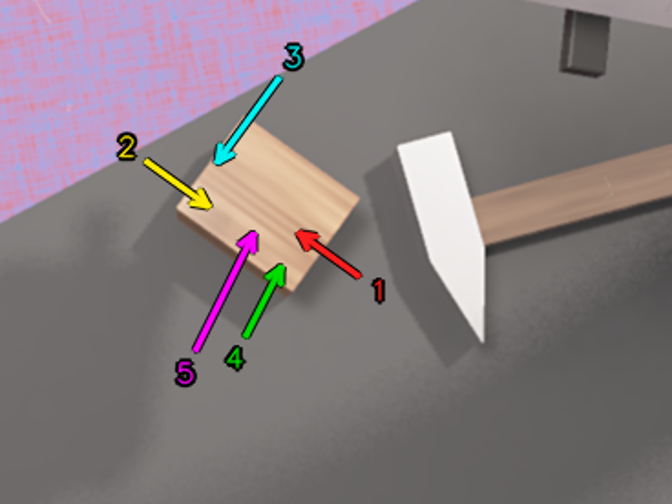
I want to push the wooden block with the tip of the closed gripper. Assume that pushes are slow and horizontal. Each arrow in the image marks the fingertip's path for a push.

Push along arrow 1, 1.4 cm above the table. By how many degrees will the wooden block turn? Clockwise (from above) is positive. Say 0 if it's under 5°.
0
